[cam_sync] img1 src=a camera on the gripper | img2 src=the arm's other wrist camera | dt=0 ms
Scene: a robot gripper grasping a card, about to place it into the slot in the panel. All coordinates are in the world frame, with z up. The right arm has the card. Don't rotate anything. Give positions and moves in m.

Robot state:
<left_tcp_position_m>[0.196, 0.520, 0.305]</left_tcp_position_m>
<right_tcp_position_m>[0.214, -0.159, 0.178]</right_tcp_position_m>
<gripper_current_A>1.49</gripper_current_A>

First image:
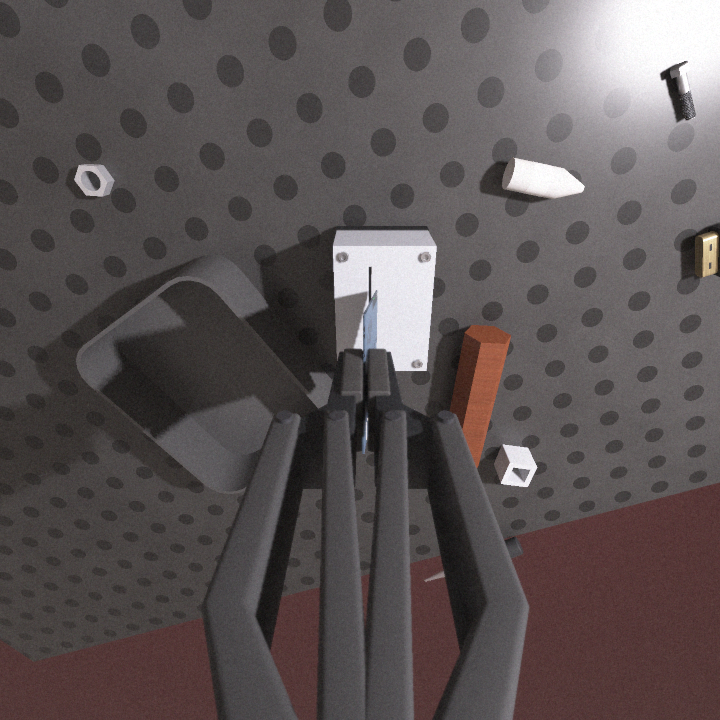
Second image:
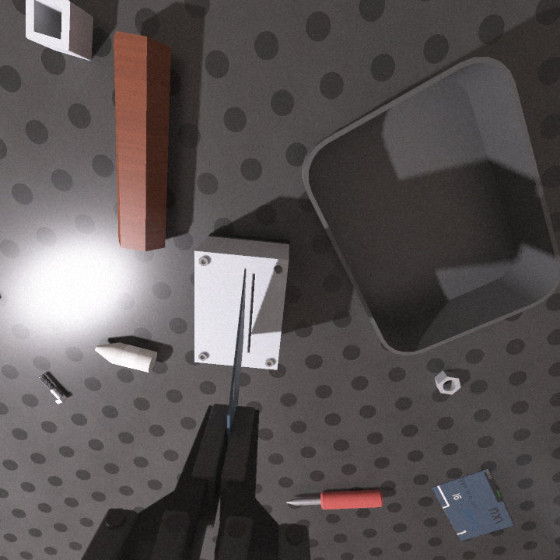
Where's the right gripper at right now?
[0.214, -0.159, 0.178]

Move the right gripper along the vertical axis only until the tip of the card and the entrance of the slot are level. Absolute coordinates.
[0.214, -0.159, 0.167]
